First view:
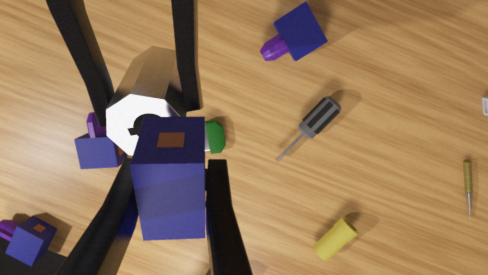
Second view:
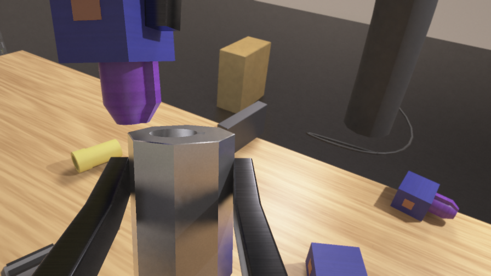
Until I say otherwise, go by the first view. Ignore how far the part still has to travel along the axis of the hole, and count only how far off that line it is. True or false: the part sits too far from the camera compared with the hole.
False

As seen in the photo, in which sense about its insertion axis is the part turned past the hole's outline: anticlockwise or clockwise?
clockwise

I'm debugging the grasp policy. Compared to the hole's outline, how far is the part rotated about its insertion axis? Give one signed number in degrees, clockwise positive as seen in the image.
13°

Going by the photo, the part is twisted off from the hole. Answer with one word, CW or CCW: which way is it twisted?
CW

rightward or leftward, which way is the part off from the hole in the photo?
rightward

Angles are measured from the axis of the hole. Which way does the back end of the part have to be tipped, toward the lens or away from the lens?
Away from the lens

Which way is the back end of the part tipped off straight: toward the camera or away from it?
The back end is tipped toward the camera.
